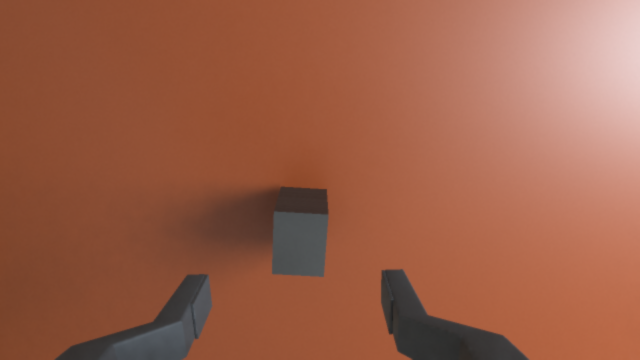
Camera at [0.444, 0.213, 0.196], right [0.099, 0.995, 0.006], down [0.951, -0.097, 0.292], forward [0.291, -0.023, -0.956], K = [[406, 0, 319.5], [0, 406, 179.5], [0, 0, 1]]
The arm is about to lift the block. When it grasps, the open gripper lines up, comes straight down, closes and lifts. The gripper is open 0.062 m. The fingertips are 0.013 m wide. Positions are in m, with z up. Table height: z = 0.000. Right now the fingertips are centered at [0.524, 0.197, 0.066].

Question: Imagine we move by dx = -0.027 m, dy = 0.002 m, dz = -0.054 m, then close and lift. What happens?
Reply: The fingers miss it, and close on air.

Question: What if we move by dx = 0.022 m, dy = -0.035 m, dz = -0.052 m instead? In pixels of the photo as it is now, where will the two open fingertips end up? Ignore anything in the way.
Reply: [176, 277] and [299, 274]
